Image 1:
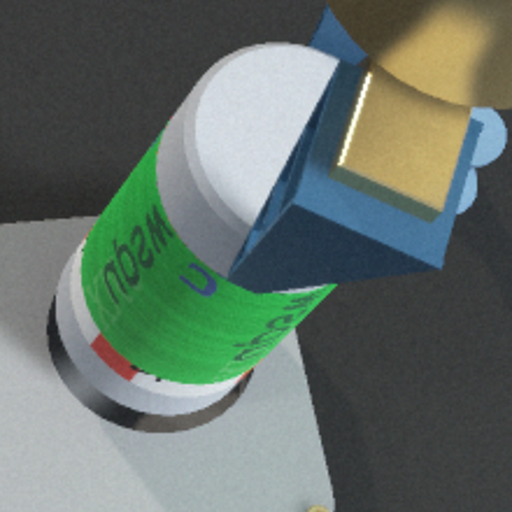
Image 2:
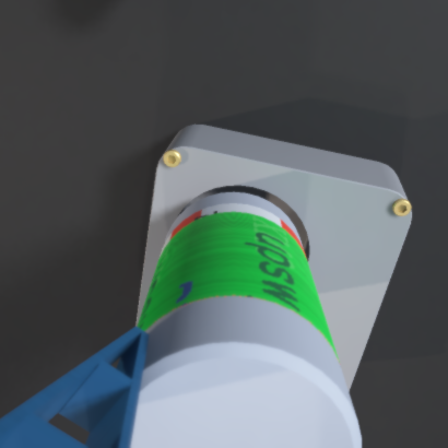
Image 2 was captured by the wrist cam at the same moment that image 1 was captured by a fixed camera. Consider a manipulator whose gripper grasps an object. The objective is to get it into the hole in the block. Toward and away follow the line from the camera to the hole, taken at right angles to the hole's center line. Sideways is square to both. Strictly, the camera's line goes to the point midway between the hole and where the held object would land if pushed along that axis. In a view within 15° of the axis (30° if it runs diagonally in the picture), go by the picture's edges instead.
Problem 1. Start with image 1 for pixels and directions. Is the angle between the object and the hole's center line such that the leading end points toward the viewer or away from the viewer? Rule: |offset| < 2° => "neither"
neither

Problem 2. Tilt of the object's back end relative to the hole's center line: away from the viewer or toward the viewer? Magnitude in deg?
0°

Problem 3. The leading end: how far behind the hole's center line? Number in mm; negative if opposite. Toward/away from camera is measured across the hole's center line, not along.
+1.4

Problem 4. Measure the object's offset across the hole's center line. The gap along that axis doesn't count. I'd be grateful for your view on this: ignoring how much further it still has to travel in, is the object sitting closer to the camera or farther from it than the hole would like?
farther

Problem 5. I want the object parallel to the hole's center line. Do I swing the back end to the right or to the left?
left

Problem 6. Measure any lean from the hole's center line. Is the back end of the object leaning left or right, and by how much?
Right, 10°

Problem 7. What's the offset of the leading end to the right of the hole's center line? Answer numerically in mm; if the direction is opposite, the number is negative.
-1.3
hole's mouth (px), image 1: (152, 336)
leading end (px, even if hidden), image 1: (152, 320)
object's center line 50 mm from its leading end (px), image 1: (220, 241)
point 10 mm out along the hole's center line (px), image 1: (158, 319)
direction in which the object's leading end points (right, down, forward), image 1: [-0.21, 0.38, 0.90]
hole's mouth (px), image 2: (239, 249)
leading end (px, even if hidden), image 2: (232, 256)
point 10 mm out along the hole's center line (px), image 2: (236, 262)
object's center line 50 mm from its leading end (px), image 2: (232, 326)
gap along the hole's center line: 5.6 mm
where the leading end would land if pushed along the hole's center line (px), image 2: (234, 249)
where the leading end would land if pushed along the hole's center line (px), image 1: (149, 330)

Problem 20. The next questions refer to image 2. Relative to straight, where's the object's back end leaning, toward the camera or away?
It's leaning toward the camera.

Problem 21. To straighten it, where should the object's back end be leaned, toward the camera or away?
It should be leaned away from the camera.
